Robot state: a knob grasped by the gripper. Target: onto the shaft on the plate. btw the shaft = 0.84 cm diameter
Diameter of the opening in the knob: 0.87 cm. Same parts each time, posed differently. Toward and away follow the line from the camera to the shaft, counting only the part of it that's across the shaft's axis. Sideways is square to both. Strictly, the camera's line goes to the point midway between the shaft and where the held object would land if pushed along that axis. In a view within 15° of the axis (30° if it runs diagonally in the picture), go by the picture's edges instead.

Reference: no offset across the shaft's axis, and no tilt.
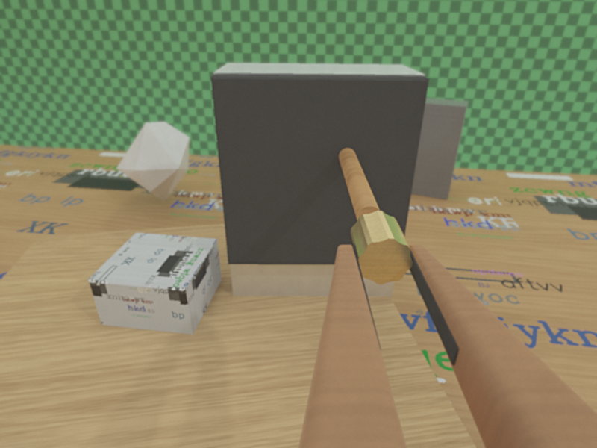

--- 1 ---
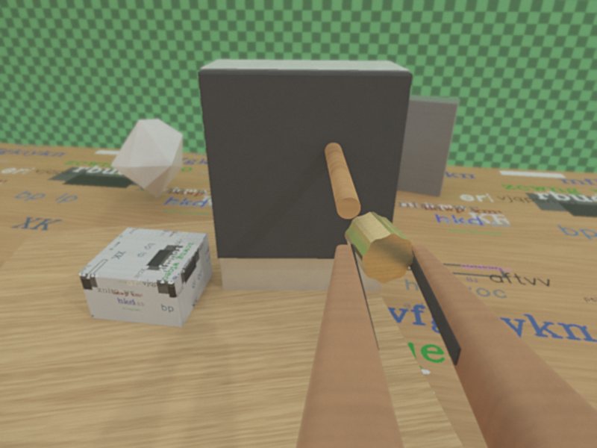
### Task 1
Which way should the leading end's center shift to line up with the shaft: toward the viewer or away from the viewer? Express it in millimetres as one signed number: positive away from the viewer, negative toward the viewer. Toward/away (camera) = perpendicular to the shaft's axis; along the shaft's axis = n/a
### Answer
-3.8
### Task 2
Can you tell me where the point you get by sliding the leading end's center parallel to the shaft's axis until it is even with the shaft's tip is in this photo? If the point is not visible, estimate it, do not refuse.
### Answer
(361, 214)
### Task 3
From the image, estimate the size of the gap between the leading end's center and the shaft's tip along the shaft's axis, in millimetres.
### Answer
14.5 mm

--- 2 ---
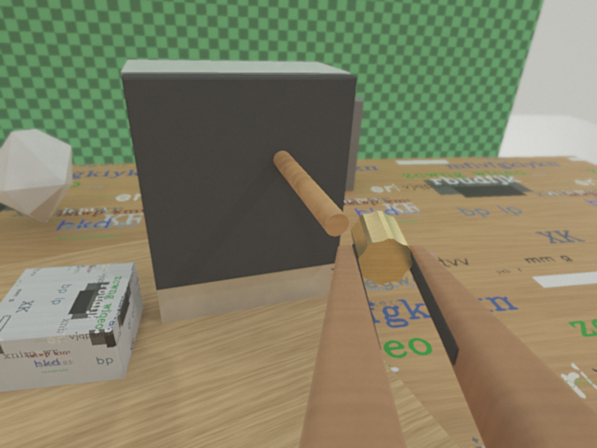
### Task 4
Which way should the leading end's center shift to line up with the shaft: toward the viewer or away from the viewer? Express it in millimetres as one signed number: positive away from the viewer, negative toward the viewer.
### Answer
-6.7
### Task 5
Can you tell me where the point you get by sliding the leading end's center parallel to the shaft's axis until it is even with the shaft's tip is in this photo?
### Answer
(364, 221)
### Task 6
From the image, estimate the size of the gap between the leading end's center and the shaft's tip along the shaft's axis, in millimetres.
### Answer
7.1 mm

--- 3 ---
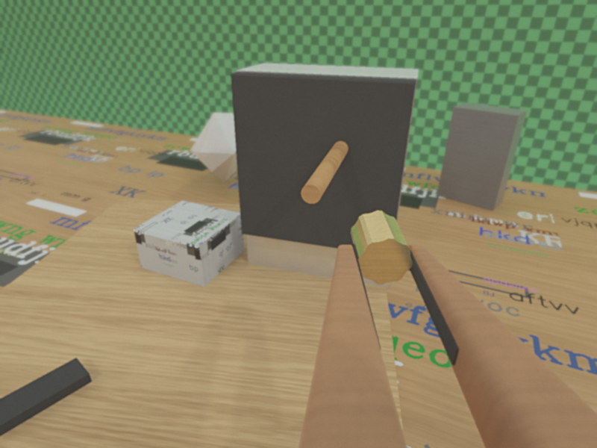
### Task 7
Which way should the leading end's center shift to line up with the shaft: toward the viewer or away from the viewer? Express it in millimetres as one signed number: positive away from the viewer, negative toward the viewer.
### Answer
12.3
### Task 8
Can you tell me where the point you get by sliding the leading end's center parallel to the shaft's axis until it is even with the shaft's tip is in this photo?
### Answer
(383, 195)
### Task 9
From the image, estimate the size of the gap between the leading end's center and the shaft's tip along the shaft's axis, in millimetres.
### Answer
31.1 mm

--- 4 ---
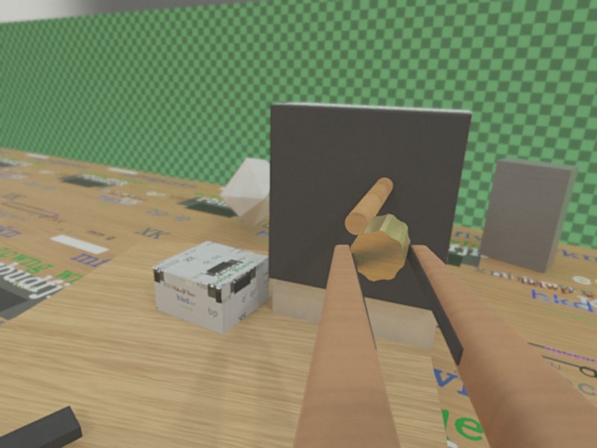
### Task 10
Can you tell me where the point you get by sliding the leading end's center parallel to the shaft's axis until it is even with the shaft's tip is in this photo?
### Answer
(389, 228)
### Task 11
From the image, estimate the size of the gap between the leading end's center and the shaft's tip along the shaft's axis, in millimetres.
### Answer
9.6 mm

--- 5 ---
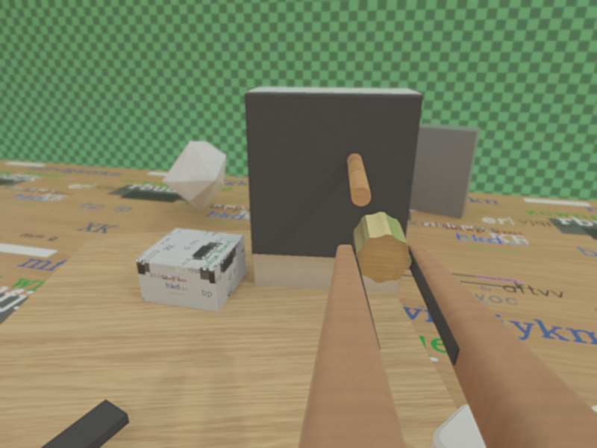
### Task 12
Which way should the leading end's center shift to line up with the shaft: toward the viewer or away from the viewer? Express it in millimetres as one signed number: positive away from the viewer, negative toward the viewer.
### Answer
1.5
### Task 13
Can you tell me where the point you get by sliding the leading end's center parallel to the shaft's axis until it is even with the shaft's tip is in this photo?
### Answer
(367, 192)
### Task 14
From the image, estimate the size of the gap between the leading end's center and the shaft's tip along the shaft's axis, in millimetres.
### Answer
44.7 mm

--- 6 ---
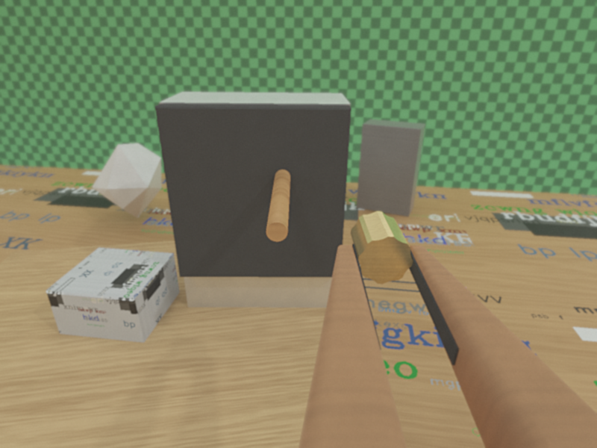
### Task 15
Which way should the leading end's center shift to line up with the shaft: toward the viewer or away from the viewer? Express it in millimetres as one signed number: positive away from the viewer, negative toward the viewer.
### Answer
7.0
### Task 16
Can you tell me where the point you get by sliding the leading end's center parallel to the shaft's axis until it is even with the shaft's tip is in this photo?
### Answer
(363, 204)
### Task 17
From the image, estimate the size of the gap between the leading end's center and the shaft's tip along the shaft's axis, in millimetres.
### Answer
24.0 mm

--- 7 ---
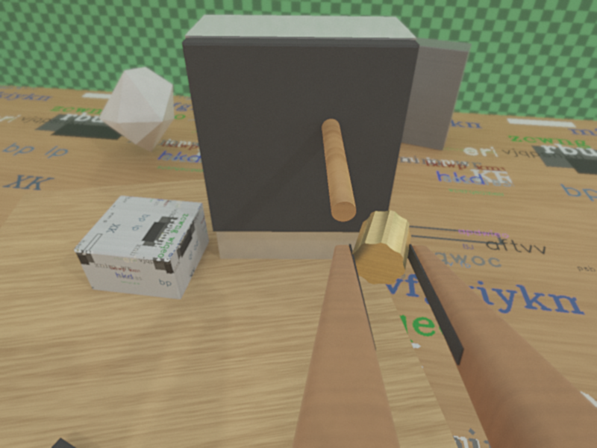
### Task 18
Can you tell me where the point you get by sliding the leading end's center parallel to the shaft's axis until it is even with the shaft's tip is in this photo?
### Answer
(381, 211)
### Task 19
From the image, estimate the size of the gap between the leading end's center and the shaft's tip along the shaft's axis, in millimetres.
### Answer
10.3 mm
